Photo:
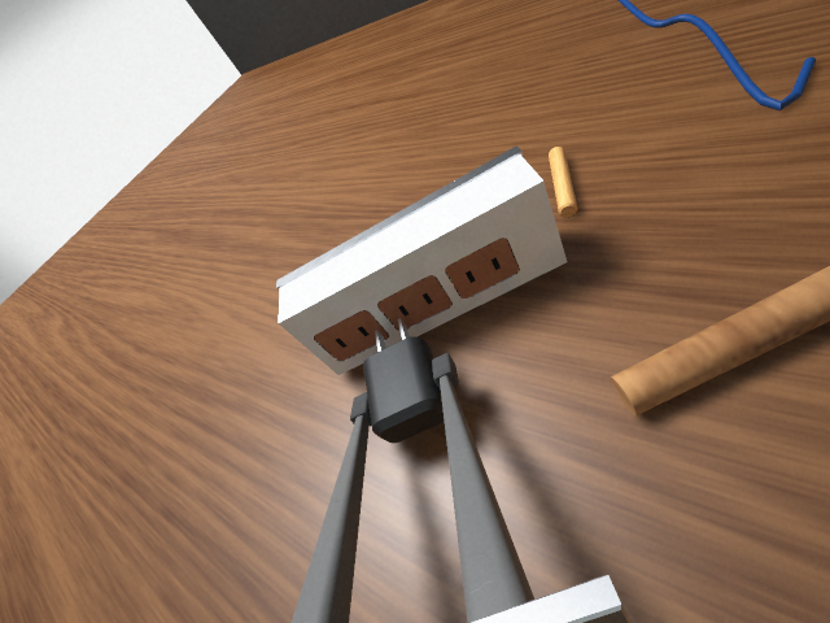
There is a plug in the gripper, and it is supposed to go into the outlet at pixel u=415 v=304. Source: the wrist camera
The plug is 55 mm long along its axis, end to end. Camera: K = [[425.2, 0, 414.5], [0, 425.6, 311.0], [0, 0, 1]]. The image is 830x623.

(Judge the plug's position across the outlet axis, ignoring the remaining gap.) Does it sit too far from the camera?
Yes.
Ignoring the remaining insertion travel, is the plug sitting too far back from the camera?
Yes.
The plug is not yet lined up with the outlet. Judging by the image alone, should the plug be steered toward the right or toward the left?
Toward the right
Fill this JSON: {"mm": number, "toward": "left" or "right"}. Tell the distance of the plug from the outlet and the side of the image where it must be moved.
{"mm": 14.4, "toward": "right"}
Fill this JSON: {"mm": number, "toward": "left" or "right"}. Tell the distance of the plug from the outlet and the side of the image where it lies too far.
{"mm": 14.4, "toward": "left"}
